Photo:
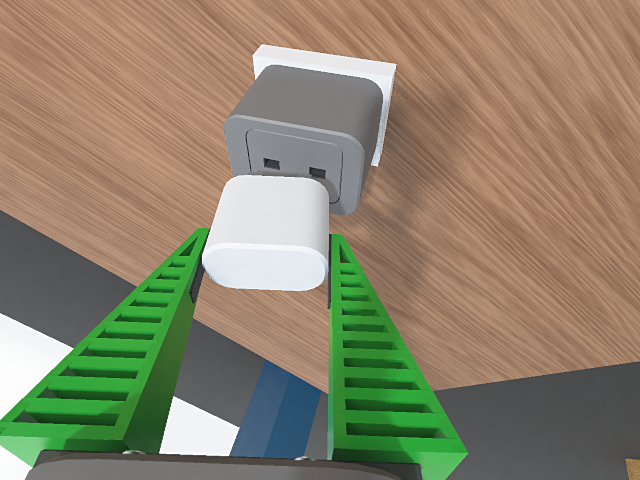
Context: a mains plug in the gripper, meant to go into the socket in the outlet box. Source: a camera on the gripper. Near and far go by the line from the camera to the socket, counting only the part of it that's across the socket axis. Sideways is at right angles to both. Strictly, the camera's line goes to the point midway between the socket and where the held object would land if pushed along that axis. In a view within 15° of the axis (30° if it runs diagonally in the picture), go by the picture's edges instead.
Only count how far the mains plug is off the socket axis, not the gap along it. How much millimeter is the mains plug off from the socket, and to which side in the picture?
4.2 mm to the left
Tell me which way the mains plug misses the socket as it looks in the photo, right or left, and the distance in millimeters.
Left, 4.2 millimeters
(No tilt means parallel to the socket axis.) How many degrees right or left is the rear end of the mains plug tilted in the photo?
11° right.
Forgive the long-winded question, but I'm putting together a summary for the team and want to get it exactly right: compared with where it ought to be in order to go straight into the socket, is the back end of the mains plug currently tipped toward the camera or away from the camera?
Toward
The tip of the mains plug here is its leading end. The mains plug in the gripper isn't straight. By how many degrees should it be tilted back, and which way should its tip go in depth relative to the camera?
11°, tip toward the camera
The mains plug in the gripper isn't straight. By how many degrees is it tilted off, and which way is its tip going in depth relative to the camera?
11°, tip away from the camera
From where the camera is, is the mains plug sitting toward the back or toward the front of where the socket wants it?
back
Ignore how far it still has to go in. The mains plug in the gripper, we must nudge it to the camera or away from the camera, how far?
To the camera, 2.7 mm.
